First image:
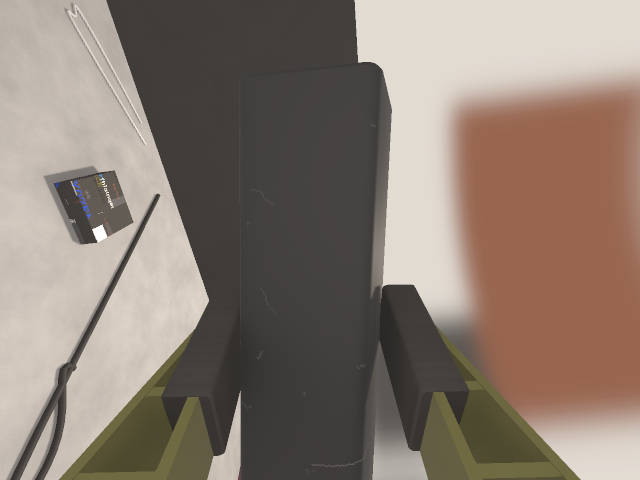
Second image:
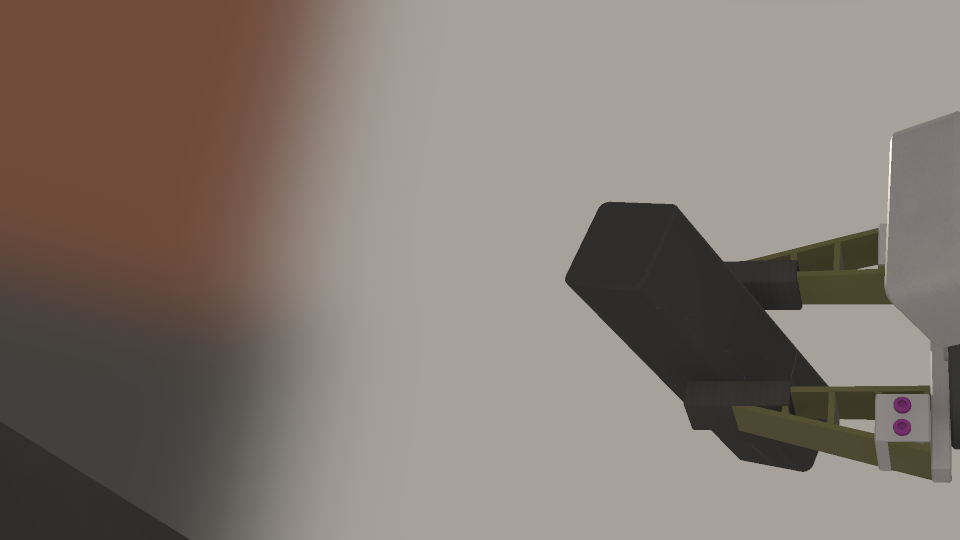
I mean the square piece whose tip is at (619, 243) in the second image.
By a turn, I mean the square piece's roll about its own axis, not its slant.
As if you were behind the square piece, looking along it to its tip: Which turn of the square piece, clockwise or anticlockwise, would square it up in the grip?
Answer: Clockwise
